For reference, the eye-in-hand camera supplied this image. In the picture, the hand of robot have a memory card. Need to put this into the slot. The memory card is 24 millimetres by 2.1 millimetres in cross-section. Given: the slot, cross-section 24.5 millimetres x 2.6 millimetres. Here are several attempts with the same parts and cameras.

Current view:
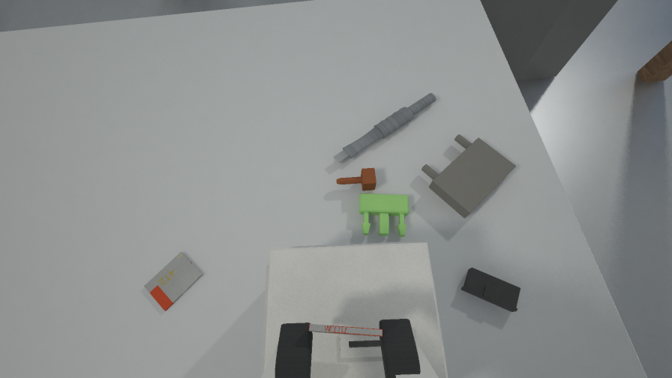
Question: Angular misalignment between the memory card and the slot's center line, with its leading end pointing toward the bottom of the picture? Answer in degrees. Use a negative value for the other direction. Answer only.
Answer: 0
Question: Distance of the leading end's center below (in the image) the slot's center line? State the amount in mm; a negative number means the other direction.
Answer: -4.5
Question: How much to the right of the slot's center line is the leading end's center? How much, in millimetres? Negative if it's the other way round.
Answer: -13.5
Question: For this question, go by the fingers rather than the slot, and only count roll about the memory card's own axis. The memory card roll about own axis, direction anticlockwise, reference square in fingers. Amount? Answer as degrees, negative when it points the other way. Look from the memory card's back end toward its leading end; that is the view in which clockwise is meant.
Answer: -6
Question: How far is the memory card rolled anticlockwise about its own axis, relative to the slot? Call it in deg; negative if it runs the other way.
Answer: -6
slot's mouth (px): [377, 343]

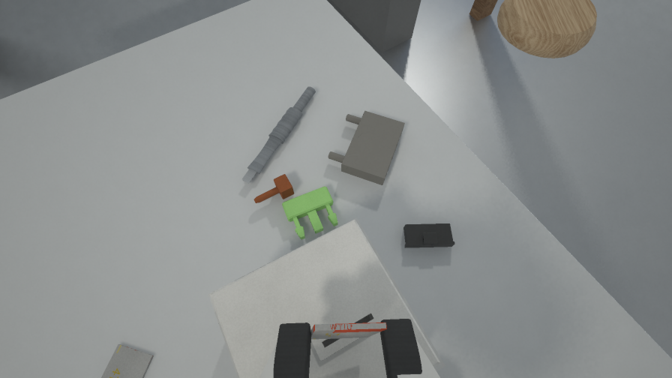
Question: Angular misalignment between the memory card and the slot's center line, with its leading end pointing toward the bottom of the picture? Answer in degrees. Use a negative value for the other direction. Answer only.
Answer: 4
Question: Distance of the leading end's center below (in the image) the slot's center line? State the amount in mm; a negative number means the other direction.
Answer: 2.4
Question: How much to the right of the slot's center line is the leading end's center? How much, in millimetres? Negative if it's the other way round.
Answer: -4.4
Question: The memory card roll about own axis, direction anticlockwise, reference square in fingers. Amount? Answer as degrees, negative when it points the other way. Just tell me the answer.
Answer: 0
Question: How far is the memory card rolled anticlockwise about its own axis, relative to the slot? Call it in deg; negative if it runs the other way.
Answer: -26
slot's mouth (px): [348, 330]

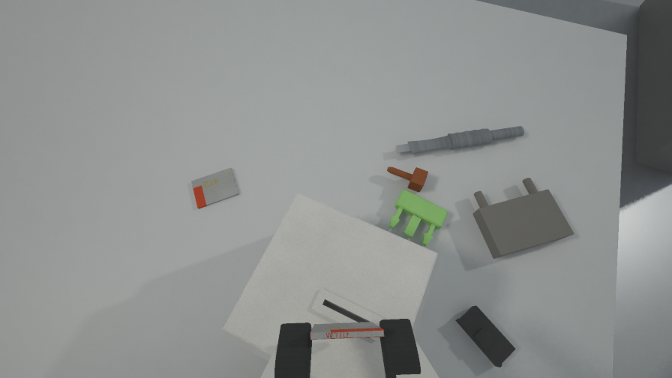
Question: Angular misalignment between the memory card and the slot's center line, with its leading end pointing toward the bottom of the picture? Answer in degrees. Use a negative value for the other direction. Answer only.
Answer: -5
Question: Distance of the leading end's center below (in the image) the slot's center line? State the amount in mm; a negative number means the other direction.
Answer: 4.8
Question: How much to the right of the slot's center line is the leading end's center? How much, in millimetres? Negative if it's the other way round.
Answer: -2.3
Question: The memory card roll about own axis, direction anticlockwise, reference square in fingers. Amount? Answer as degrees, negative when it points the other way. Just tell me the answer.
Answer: 0
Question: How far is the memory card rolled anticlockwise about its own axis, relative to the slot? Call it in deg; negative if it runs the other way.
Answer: 27
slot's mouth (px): [348, 313]
